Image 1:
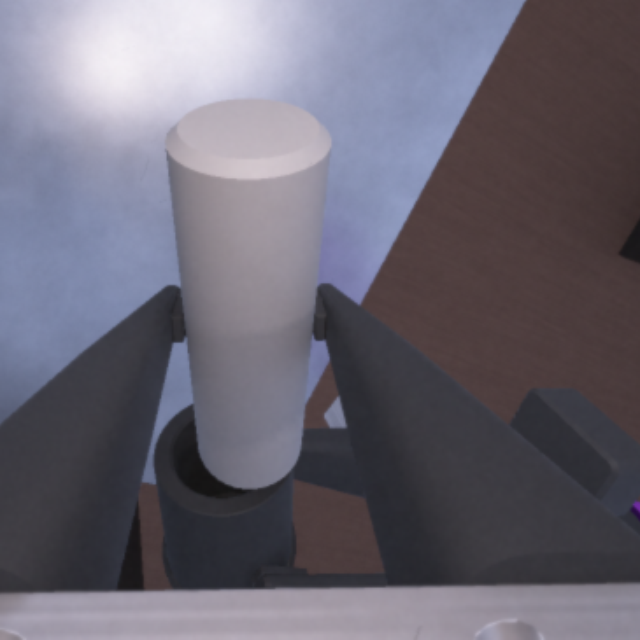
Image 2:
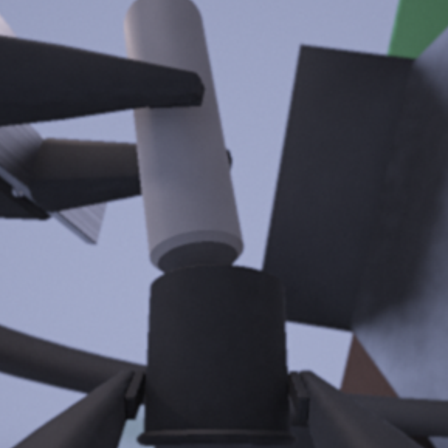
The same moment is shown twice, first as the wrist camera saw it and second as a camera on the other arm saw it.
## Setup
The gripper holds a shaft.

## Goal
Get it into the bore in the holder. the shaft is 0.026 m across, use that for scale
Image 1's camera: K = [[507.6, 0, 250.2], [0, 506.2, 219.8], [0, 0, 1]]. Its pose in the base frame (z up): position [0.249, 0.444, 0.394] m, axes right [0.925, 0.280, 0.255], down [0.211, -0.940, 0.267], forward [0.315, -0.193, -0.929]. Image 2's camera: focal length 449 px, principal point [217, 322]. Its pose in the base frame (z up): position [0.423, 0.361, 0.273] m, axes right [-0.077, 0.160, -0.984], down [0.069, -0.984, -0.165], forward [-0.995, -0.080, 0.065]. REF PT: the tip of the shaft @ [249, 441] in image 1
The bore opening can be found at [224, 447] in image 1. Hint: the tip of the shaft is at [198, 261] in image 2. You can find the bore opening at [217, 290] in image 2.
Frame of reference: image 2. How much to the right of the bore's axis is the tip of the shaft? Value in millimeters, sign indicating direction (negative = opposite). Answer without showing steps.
-5.3
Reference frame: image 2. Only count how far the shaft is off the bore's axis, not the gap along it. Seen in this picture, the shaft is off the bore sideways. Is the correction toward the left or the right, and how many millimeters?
Toward the right, 5.3 mm
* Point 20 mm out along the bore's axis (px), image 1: [220, 392]
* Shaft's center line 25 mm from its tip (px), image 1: [249, 379]
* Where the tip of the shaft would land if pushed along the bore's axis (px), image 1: [250, 458]
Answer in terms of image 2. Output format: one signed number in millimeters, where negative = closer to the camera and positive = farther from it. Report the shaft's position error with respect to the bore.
-5.5
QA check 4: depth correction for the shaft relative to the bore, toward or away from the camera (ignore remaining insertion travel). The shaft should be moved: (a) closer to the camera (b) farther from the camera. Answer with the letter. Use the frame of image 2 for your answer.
b
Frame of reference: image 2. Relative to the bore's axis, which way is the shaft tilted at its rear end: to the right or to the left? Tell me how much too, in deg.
Left, 8.3°
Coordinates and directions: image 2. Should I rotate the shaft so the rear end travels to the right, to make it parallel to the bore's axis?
Yes
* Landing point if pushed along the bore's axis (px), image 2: [197, 282]
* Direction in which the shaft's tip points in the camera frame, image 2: [0.14, 0.94, -0.30]
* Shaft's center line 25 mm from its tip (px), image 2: [186, 183]
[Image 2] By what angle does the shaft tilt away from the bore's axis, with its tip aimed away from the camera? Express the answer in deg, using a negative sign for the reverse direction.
-1.7
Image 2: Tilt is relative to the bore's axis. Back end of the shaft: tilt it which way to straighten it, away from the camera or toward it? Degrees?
Toward the camera, 1.7°
